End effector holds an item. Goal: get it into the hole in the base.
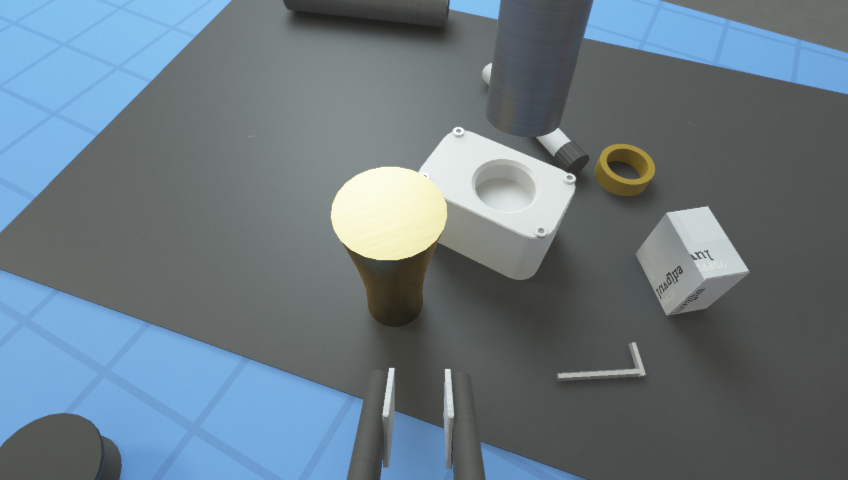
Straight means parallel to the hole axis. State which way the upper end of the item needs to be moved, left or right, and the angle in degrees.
Right, 3 degrees
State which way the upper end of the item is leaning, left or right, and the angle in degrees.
Left, 3 degrees
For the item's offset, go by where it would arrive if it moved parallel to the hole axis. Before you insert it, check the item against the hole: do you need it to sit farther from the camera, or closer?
Farther
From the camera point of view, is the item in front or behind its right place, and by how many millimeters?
In front, 7.1 mm
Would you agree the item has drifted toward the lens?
Yes
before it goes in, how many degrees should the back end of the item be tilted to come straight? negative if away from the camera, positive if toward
+9°
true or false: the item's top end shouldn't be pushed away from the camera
true
